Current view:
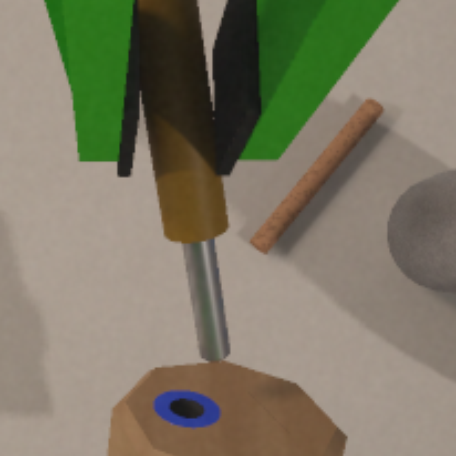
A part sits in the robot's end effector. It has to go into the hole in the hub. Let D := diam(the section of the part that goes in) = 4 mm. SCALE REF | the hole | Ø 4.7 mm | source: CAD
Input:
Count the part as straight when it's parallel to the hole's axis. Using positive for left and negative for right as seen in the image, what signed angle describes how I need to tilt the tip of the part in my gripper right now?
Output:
15°

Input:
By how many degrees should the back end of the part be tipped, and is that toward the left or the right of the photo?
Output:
15°, toward the right.

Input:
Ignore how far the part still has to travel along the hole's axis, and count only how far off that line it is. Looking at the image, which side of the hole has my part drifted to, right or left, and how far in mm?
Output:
Right, 2.7 mm

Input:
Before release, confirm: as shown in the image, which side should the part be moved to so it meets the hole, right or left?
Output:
Left

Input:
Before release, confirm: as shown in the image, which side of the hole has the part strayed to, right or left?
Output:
Right

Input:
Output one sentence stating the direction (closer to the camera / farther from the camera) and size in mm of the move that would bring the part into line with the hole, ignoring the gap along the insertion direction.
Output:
Move it 1.6 mm closer to the camera.

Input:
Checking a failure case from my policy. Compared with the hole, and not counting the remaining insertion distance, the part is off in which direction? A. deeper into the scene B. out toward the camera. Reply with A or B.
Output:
A
